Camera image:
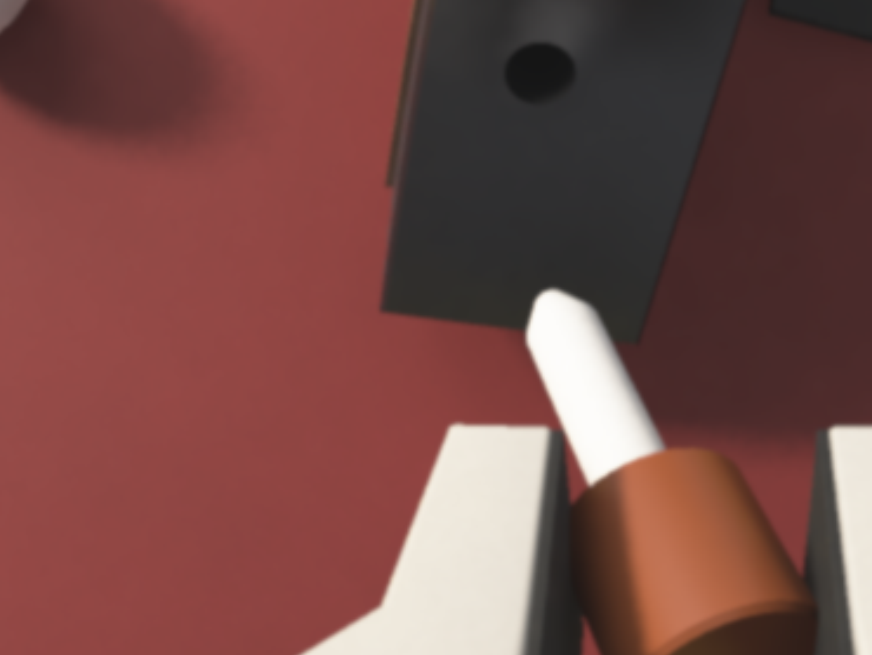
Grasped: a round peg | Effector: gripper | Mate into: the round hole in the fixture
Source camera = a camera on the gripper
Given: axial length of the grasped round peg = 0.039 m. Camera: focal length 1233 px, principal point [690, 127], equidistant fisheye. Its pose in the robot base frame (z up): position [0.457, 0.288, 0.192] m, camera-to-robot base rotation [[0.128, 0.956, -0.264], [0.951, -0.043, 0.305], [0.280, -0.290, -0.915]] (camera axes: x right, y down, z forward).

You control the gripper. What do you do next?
Tilt the round peg's rear end 14° left, pivoting on its tip. Move the round peg 12.5 mm to the near side. Then guide it straight in.

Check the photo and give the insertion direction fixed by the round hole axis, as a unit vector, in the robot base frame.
[-0.75, 0.15, -0.65]

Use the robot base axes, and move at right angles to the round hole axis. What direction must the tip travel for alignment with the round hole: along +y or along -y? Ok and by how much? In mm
-y, 1.1 mm

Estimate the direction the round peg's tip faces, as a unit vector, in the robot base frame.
[-0.74, -0.09, -0.67]

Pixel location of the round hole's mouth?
[540, 73]

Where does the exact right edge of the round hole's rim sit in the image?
[576, 71]

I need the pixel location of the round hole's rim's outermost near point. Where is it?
[538, 41]

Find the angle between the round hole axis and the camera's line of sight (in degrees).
30°

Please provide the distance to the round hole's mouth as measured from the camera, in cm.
11.2 cm

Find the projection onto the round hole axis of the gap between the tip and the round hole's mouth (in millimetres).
17.2 mm

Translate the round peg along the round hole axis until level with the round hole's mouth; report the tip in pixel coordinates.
[543, 187]

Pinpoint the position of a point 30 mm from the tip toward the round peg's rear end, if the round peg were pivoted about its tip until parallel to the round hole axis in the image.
[572, 589]
